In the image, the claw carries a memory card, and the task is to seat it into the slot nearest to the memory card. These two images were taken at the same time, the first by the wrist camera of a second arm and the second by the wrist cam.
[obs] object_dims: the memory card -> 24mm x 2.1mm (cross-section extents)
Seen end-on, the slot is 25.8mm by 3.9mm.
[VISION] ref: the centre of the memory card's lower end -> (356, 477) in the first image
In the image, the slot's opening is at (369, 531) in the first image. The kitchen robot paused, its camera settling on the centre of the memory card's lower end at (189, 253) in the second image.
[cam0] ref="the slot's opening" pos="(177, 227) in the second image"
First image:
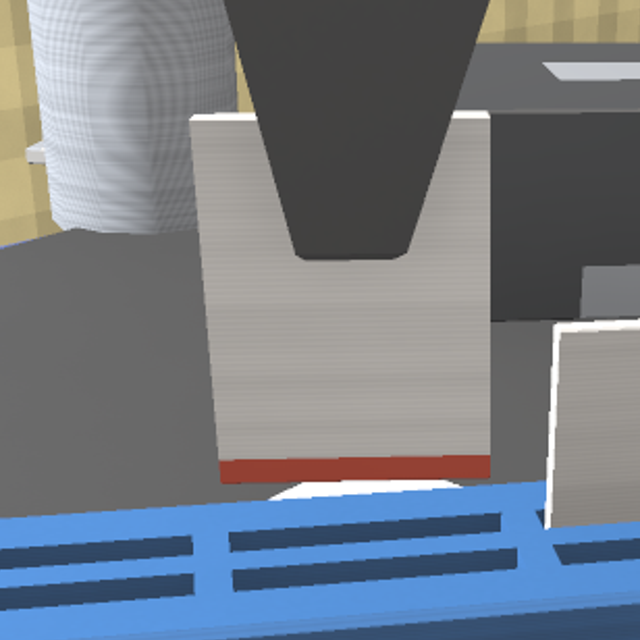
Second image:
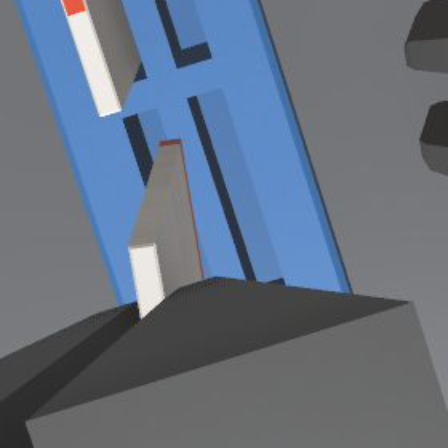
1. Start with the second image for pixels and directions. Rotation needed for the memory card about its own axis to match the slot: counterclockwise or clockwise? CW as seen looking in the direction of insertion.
counterclockwise
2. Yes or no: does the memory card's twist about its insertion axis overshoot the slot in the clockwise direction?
Yes
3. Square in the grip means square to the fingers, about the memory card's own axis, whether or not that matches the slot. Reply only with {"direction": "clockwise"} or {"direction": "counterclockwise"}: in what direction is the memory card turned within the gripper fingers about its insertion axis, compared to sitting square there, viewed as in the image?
{"direction": "clockwise"}
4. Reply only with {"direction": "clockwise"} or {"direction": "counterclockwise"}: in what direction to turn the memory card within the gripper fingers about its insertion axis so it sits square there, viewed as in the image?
{"direction": "counterclockwise"}
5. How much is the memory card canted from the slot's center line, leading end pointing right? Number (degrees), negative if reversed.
1
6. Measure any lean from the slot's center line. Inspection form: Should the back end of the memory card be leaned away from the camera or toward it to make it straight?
The back end should be leaned 2° toward the camera.
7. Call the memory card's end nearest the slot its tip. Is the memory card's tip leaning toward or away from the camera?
It's leaning toward the camera.
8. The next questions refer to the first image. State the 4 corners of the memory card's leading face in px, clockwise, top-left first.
(223, 475), (489, 469), (490, 479), (220, 484)
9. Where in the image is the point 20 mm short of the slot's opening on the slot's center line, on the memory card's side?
(366, 327)
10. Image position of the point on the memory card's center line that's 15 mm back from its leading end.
(349, 317)
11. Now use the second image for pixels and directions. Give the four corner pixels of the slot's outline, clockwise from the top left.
(121, 118), (157, 107), (231, 333), (197, 343)
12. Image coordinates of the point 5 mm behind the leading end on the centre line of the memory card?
(187, 270)
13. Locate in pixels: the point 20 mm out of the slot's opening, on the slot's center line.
(168, 291)
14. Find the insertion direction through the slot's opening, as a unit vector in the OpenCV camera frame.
[0.03, -0.13, 0.99]
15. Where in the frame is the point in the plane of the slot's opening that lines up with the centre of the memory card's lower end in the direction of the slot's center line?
(191, 234)
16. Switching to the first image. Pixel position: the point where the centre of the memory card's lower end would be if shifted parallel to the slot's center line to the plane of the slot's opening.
(358, 538)
